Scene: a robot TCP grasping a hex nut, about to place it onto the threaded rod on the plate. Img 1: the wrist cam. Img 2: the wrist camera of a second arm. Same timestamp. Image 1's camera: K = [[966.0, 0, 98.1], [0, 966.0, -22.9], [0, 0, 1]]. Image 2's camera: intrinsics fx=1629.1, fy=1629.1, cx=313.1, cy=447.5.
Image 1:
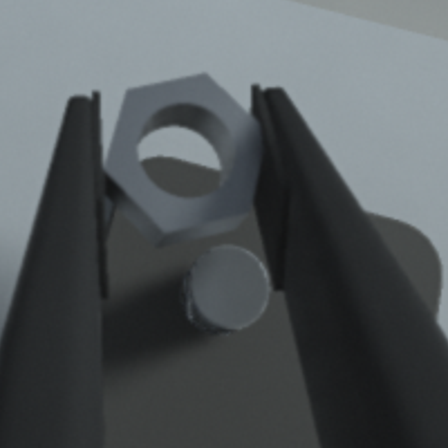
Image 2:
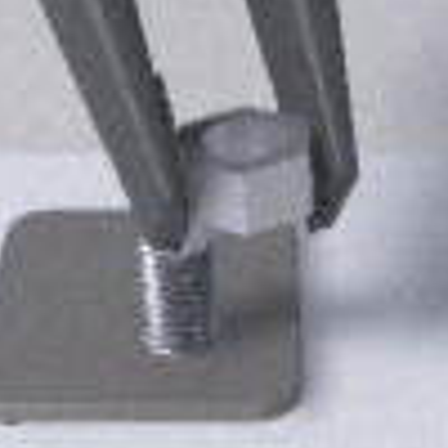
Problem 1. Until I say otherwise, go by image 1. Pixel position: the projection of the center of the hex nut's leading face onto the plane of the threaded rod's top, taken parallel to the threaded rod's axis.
[171, 186]
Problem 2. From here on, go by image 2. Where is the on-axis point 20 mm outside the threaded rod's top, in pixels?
[172, 118]
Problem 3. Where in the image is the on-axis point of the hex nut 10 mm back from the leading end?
[243, 140]
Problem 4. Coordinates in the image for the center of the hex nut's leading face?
[247, 200]
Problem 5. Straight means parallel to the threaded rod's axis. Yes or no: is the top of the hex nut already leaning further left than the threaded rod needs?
yes
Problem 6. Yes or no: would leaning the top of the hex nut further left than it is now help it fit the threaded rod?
no
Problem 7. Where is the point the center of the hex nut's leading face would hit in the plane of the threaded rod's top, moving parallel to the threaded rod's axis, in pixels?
[248, 268]
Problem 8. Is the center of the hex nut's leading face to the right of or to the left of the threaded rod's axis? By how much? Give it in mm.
11.2 mm right
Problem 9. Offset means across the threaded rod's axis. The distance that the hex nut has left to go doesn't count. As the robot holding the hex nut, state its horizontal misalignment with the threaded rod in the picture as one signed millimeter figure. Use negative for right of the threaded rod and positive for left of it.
-11.2 mm
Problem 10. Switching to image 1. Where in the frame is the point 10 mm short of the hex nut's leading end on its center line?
[186, 149]
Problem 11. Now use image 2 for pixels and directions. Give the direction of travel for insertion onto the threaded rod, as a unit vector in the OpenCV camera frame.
[-0.01, 0.84, 0.54]
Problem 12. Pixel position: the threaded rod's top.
[177, 236]
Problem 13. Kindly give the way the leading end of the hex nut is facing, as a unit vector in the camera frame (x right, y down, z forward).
[0.04, 0.79, 0.61]
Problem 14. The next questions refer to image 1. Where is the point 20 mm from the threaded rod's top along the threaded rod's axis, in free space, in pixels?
[247, 271]
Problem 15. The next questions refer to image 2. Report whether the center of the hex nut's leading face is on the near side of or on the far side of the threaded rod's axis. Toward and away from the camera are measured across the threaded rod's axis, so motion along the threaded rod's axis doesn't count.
near side
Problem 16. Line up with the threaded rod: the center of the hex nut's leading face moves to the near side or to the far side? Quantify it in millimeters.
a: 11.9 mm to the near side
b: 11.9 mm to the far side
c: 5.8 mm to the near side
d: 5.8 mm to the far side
b
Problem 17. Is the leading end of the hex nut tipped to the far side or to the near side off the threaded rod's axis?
far side
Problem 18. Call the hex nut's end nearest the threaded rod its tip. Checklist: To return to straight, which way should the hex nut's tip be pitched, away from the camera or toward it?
The tip should be pitched 5° toward the camera.
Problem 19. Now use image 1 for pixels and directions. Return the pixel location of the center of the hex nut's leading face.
[175, 170]
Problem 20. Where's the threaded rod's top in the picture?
[229, 286]
